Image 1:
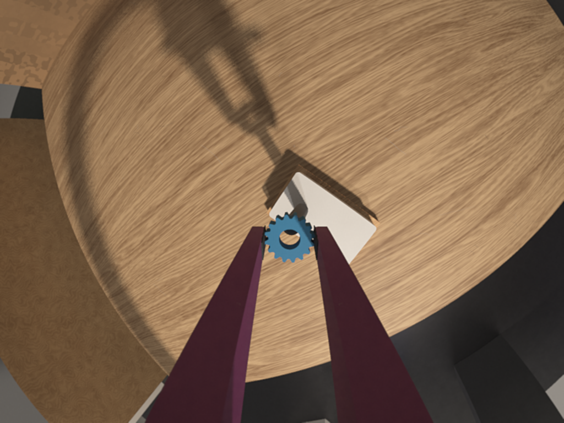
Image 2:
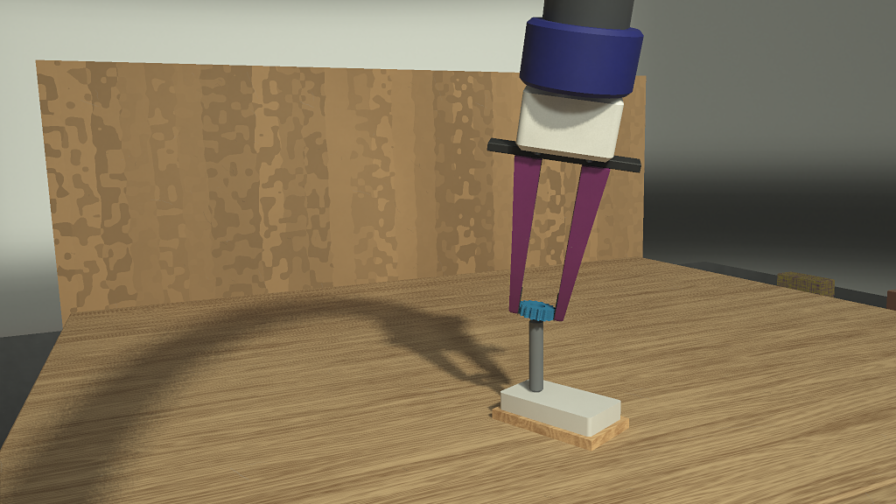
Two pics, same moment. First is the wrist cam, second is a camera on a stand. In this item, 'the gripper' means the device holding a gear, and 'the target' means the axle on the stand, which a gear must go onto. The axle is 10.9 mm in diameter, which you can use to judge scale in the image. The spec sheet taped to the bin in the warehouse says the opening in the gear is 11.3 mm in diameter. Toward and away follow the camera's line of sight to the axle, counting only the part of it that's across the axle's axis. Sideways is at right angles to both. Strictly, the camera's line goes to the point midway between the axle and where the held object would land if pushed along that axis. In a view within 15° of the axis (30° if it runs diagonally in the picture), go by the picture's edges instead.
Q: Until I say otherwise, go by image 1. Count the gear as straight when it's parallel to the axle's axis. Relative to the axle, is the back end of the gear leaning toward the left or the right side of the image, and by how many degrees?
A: Toward the right side, 8 degrees
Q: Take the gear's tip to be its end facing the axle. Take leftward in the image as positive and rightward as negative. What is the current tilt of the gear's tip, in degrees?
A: 8°
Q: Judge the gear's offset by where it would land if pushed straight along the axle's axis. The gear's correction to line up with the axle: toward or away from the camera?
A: Toward
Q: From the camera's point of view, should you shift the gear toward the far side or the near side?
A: The near side
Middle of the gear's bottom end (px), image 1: (289, 235)
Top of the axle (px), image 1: (290, 227)
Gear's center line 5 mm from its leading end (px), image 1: (289, 237)
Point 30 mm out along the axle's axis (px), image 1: (279, 243)
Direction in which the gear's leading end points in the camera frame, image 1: [0.01, -0.17, 0.98]
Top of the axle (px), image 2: (536, 319)
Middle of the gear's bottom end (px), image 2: (535, 315)
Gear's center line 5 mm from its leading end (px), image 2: (537, 309)
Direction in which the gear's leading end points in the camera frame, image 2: [-0.14, 0.98, 0.17]
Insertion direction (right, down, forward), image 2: [0.02, 0.99, 0.14]
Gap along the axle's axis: 3.3 mm
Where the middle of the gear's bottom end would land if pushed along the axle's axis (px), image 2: (535, 320)
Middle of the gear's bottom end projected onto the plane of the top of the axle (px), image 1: (290, 233)
